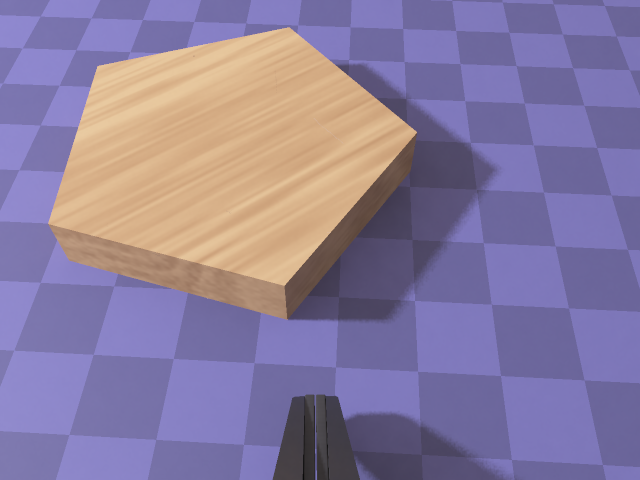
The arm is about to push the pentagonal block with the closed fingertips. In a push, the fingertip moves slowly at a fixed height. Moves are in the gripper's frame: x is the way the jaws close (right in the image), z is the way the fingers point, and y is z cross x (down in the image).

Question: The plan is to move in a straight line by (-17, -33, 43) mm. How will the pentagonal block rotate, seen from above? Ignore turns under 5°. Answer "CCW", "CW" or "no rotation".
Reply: no rotation
